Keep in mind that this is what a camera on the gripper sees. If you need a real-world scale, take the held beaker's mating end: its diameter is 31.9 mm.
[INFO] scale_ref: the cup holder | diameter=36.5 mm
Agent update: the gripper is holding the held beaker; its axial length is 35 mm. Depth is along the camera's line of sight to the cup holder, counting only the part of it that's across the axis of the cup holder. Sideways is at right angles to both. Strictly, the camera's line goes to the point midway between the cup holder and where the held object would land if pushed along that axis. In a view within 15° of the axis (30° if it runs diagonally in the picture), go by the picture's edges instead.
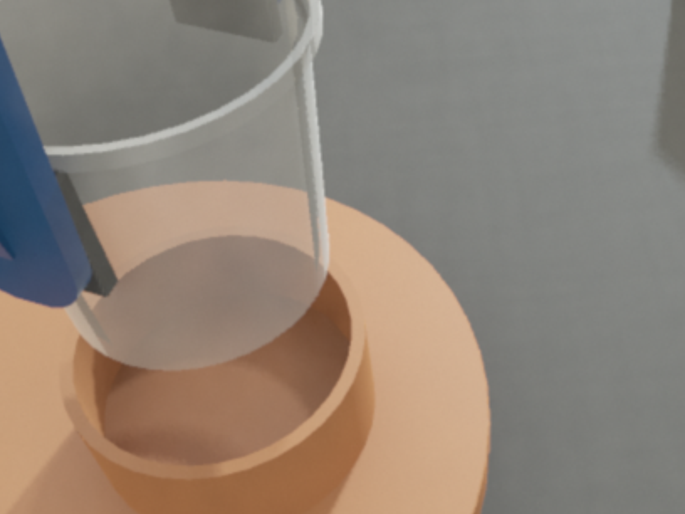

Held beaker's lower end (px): (200, 265)
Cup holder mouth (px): (214, 339)
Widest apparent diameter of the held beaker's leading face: 267 px
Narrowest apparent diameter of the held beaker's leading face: 182 px
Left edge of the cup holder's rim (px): (75, 390)
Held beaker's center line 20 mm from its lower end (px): (158, 140)
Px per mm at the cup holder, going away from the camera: 6.0
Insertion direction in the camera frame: [0.01, 0.64, 0.77]
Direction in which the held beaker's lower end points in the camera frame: [0.03, 0.69, 0.72]
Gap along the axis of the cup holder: 13.2 mm
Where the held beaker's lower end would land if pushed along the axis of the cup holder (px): (221, 327)
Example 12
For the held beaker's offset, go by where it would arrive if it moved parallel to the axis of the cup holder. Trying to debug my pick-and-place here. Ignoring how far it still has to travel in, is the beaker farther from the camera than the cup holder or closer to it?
Farther
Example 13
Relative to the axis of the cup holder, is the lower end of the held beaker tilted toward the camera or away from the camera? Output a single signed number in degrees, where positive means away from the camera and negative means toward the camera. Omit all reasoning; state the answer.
-4
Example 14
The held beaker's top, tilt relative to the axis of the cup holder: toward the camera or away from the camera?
Away
